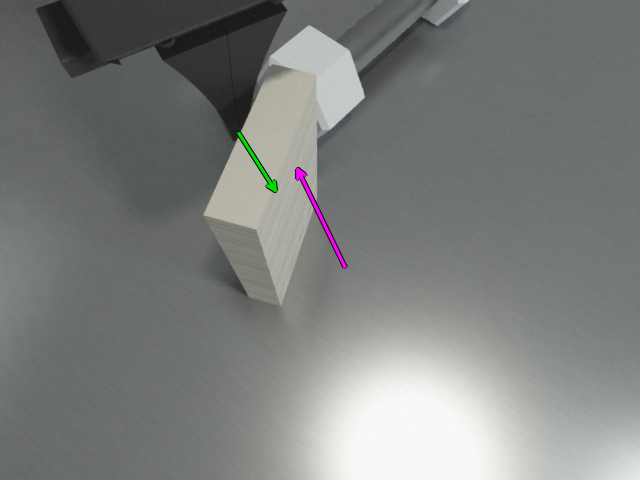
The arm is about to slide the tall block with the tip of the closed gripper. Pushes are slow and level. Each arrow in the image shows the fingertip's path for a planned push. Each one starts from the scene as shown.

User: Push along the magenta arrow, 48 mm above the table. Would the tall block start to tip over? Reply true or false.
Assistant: true

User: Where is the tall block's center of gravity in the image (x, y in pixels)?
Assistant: [277, 204]

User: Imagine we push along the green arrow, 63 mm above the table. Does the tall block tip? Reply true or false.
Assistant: true
